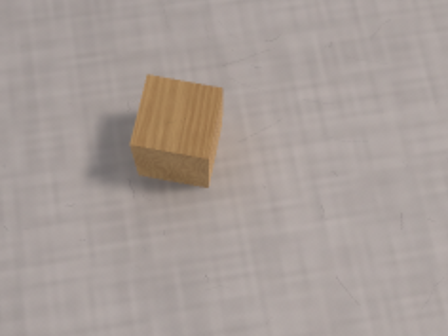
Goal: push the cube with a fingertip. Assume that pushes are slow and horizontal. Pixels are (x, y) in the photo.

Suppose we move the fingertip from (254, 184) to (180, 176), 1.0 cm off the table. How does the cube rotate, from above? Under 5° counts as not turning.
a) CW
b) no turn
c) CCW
a

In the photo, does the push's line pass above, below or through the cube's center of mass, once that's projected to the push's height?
Below it

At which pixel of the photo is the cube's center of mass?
(179, 133)

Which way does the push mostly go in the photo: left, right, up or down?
left
